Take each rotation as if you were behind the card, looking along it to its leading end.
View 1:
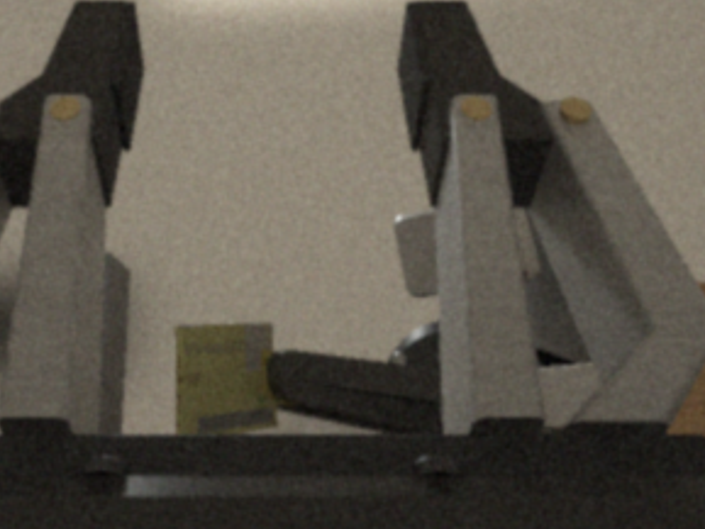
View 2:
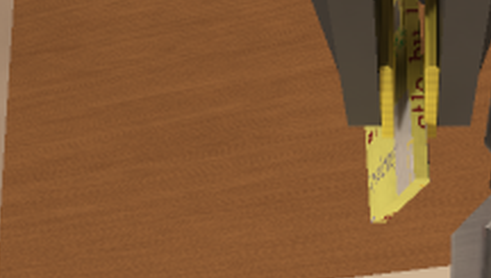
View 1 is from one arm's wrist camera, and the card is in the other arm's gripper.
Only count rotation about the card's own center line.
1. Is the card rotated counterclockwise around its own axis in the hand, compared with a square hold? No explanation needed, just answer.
yes
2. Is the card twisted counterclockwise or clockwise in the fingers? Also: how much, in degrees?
4 degrees counterclockwise
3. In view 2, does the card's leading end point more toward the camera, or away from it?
away
